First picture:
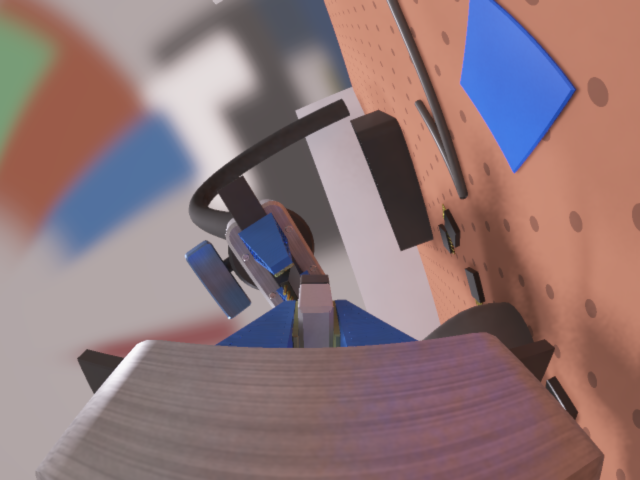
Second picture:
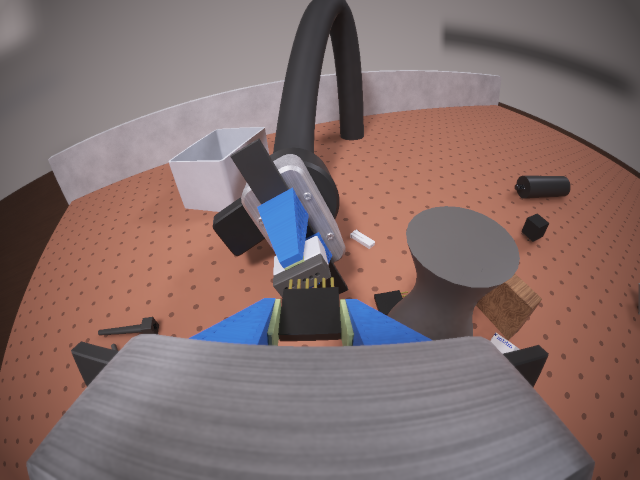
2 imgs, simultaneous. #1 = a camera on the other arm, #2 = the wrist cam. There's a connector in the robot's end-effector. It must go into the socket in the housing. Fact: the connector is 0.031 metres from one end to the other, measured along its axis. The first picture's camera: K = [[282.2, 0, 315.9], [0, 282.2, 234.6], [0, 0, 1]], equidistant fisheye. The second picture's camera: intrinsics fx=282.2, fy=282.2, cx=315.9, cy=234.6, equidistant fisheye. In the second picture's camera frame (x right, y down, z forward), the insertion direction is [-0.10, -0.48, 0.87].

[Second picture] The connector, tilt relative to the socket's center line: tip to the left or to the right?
Right

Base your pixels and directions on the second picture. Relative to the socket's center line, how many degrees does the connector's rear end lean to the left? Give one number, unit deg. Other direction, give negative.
6

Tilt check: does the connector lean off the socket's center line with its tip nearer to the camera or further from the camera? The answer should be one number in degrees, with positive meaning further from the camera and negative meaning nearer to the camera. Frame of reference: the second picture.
-4

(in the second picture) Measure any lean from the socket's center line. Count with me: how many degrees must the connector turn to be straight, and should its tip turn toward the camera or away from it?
4 degrees, away from the camera.

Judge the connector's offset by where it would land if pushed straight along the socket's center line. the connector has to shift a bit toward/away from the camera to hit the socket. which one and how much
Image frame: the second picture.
away, 13 mm

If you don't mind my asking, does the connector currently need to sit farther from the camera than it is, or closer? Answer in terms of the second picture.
farther

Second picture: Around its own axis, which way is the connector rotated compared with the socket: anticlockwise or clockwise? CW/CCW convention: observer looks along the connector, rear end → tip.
Clockwise

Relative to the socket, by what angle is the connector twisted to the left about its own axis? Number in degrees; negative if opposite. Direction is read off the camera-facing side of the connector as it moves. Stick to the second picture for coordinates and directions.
-23

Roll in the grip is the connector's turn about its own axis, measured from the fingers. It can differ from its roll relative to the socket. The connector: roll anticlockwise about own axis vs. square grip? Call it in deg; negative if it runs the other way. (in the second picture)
5

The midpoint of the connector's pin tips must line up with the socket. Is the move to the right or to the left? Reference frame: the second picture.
Left

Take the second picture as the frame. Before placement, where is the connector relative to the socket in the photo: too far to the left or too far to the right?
It's too far to the right.
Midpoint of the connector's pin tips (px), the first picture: (292, 308)
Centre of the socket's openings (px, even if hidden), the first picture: (315, 306)
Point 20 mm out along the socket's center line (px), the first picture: (314, 286)
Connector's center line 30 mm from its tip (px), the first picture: (296, 277)
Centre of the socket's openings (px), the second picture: (301, 281)
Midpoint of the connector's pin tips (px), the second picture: (311, 279)
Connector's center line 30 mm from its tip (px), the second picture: (309, 336)
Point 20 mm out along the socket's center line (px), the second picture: (304, 309)
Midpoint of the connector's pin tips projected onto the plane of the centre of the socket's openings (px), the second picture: (308, 258)
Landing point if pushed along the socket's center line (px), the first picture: (290, 326)
